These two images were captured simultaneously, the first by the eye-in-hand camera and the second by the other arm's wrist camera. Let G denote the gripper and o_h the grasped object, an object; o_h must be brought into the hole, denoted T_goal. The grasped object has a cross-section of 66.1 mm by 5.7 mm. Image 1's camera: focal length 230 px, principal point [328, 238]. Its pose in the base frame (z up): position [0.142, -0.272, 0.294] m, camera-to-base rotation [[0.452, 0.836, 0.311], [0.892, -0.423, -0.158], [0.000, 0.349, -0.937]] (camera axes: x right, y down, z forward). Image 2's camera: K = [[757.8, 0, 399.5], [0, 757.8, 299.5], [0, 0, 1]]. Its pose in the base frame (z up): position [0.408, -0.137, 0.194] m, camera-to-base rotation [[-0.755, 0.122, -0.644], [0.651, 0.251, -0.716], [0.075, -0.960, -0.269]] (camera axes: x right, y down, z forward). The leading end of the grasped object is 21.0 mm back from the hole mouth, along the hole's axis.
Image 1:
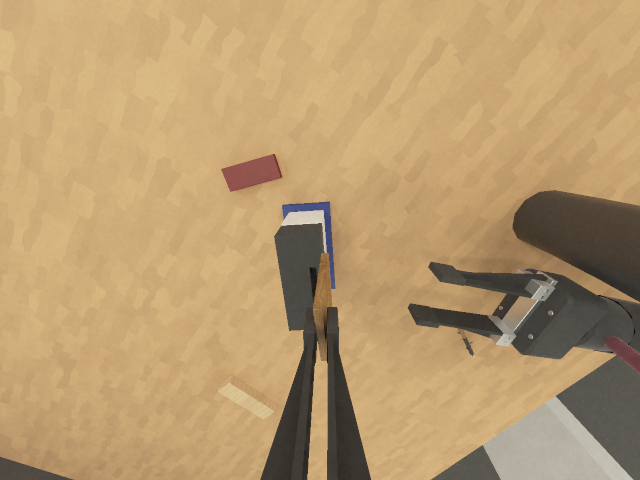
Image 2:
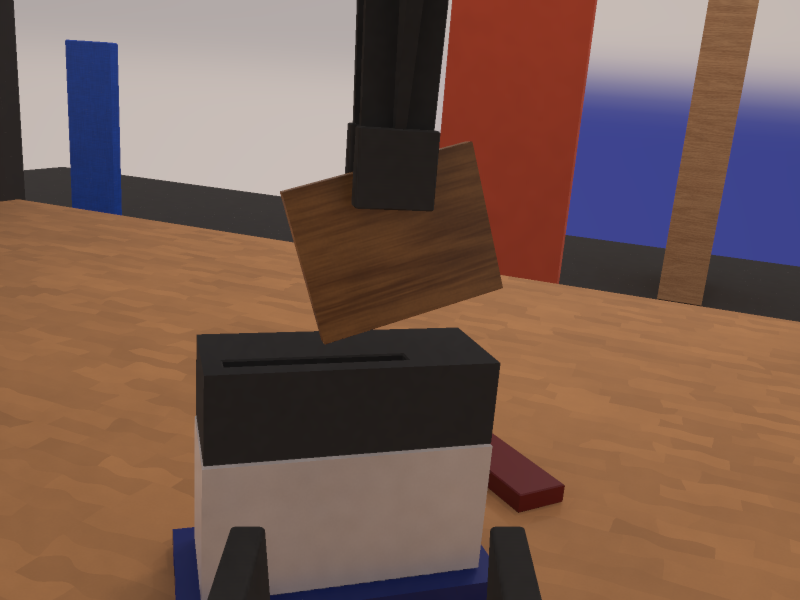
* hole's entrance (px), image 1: [315, 297]
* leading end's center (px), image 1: [327, 281]
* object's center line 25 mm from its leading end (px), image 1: [324, 305]
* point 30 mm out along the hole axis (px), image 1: [313, 317]
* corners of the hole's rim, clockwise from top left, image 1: [309, 268], [315, 267], [321, 323], [315, 324]
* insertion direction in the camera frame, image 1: [0.00, -0.35, 0.94]
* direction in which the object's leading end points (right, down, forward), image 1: [0.08, -0.61, 0.79]
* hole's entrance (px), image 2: [317, 359]
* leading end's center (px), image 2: [413, 314]
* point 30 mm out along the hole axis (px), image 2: [321, 279]
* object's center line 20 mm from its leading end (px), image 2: [400, 259]
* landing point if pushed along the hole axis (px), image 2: [409, 370]
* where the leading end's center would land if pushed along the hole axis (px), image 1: [327, 270]

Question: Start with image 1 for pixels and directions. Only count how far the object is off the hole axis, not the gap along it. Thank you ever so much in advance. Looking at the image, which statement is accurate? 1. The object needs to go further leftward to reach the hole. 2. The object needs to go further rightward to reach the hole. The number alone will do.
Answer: 1

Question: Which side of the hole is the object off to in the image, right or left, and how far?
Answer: Right, 10.1 mm

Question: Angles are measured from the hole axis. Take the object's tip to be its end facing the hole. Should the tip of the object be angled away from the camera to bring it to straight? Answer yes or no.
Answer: yes

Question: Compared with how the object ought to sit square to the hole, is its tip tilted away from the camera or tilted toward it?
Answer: Toward it

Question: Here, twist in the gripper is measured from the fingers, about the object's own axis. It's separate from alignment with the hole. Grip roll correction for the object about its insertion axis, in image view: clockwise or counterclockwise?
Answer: clockwise

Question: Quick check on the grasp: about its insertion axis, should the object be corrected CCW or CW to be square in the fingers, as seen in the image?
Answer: CW

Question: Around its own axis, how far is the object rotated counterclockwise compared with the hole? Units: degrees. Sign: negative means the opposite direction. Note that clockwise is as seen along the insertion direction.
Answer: -1

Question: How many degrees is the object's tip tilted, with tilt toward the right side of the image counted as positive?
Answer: 3°

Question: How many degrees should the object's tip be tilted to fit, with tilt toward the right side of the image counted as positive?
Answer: -3°

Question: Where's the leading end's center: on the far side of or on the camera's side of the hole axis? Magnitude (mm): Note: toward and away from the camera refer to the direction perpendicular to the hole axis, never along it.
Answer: 31.6 mm to the camera's side

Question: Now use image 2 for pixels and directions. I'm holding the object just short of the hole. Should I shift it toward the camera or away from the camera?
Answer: I should shift it away from the camera.

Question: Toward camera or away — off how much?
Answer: 5.0 mm toward the camera.
